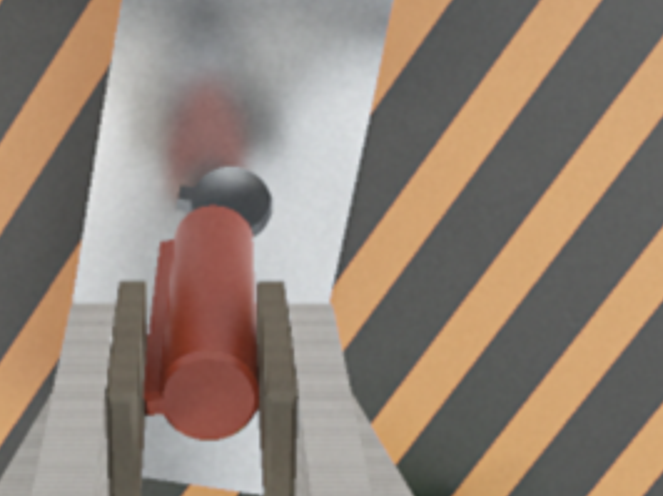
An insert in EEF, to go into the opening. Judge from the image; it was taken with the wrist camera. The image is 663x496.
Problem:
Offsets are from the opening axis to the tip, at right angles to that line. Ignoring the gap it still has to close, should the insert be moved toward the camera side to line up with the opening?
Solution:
Yes

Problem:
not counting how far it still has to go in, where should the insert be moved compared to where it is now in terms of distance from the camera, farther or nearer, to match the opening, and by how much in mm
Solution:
nearer, 1.1 mm

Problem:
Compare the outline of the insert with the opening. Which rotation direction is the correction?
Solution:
Clockwise

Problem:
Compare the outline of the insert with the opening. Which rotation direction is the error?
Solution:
Counterclockwise

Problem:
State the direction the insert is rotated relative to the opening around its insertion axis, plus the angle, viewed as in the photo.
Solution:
counterclockwise, 19°

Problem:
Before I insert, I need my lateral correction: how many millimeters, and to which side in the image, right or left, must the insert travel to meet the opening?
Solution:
2.1 mm, right
